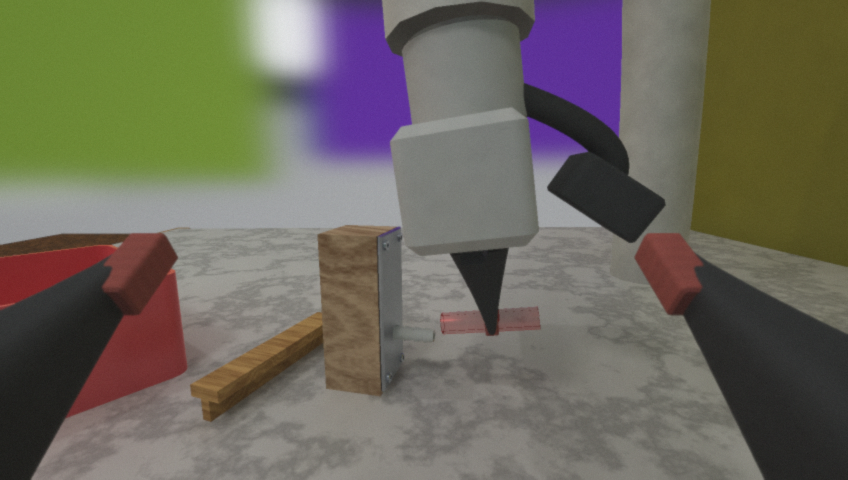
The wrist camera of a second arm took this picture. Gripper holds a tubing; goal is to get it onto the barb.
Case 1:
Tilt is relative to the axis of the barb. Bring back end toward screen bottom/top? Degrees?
Toward screen bottom, 8°
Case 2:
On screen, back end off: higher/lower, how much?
Higher, 8°
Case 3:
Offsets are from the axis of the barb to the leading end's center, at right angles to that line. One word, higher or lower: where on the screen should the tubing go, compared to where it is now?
lower
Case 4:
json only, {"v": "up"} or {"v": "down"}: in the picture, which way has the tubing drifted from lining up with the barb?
{"v": "up"}
